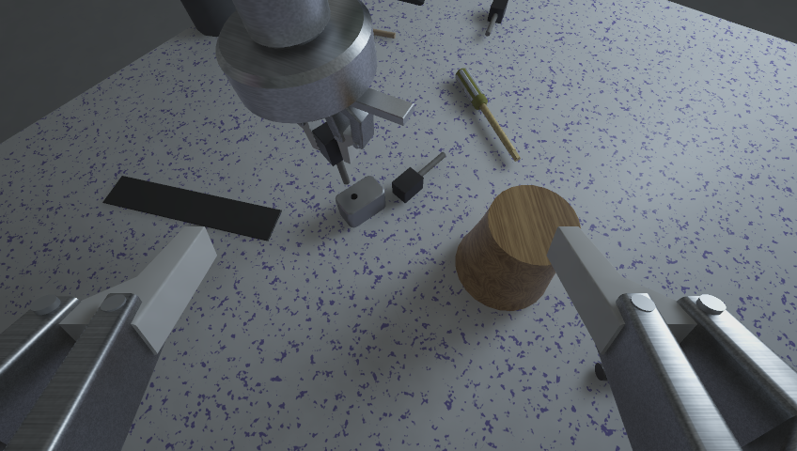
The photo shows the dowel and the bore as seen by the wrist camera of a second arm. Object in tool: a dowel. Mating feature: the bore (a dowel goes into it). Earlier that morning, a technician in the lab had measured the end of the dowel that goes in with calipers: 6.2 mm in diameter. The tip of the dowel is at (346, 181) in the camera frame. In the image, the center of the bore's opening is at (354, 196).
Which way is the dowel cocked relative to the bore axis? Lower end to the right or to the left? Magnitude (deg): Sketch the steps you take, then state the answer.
Lower end at (346, 181)
50 mm back along its center line: (333, 144)
If it were straight, that would be at (336, 144)
The difference has a component of 3.2 px to the left
At about 1.33 px/mm, that's 3.2 / 1.33 = 2.4 mm
Its tail end leans asin(2.4 / 50) = 3° that way, so its lower end points to the right
=> right, 3°

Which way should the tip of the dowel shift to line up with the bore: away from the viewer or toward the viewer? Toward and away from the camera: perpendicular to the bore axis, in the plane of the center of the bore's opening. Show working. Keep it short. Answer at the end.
Lower end at (346, 181), bore at (354, 196)
Gap along the axis ≈ 8.1 mm
Pushed straight in, it lands at (347, 186)
Its miss has a component of 10.9 px away from the viewer
Scale that way ≈ 0.93 px/mm
Offset = 10.9 / 0.93 = 11.7 mm
=> toward

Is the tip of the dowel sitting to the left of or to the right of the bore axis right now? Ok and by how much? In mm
left, 3.1 mm
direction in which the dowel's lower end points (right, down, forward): [0.09, 0.45, 0.89]
